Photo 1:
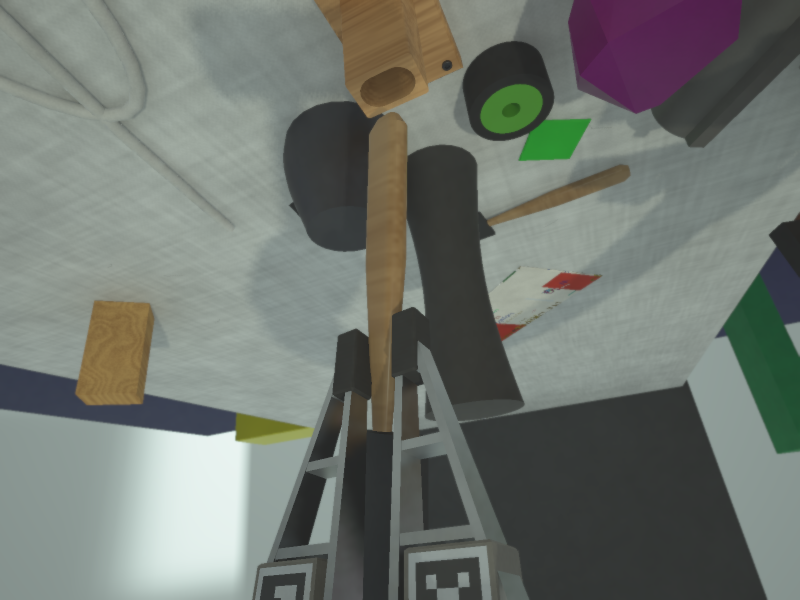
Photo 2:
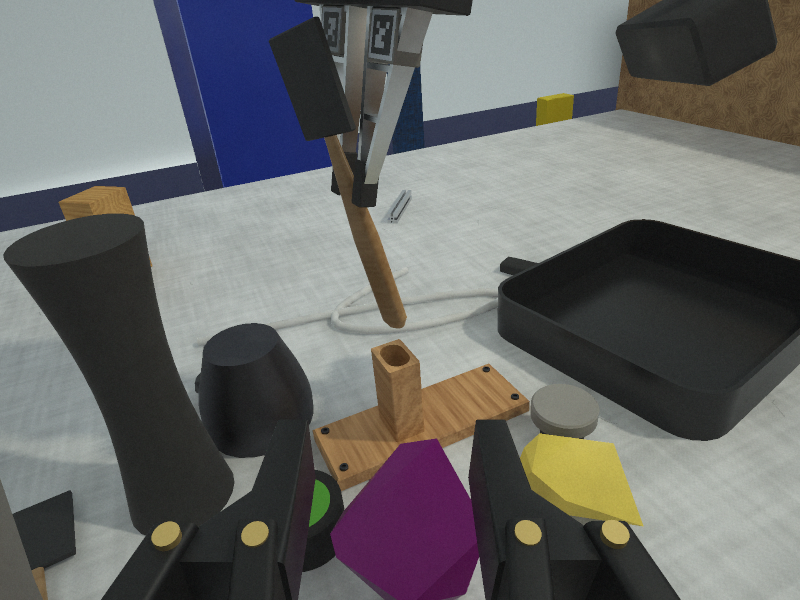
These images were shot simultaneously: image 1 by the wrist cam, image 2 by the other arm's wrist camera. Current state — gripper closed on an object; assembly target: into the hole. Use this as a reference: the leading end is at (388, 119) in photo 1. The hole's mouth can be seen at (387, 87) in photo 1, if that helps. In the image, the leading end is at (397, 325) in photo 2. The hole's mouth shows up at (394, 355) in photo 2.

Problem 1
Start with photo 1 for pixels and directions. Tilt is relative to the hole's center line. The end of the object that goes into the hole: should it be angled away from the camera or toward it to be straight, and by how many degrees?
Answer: Away from the camera, 12.6°

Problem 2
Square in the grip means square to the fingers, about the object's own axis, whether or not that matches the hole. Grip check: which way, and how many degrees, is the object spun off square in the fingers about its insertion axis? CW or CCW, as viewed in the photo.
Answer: CCW 15.6°

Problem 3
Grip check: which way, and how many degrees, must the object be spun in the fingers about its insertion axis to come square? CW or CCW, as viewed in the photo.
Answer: CW 15.6°

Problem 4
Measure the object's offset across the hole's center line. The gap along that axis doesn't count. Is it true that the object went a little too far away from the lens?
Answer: No

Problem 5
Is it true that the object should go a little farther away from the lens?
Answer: Yes

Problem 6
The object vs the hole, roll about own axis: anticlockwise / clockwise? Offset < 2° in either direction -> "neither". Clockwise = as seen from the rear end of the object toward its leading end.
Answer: anticlockwise

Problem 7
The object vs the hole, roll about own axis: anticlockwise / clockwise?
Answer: anticlockwise
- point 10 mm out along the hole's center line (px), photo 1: (390, 111)
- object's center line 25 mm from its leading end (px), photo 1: (386, 198)
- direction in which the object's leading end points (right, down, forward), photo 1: [0.01, -0.98, 0.21]
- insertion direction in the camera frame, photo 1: [-0.10, -0.90, 0.42]
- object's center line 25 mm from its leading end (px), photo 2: (380, 277)
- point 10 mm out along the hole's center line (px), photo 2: (392, 337)
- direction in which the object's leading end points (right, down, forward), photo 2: [0.30, 0.87, 0.39]
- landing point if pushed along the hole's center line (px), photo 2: (400, 353)
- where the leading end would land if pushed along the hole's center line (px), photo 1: (384, 81)

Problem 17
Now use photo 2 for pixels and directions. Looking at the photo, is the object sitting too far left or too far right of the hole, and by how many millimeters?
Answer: Too far right, 2.6 mm
